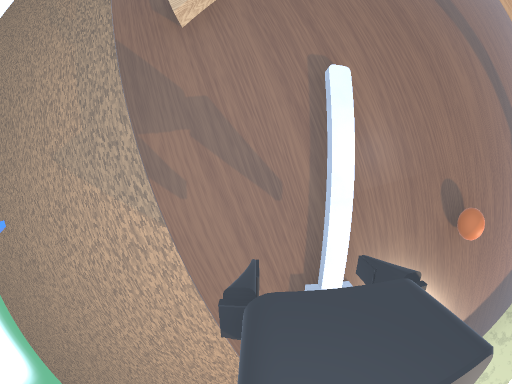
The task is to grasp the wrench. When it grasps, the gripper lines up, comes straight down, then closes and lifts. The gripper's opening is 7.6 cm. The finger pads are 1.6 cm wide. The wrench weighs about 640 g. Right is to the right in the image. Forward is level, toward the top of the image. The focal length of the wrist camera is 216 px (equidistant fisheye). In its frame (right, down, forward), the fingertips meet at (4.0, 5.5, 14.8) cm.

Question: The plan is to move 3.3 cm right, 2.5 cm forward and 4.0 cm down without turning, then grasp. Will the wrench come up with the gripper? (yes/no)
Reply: yes

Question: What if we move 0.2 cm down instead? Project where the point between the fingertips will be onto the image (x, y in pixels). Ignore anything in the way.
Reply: (309, 266)

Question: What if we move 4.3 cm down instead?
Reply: (299, 247)

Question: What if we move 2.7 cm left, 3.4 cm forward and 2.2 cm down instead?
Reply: (272, 216)

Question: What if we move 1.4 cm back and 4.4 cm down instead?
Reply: (298, 260)

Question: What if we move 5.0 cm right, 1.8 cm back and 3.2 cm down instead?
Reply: (351, 266)
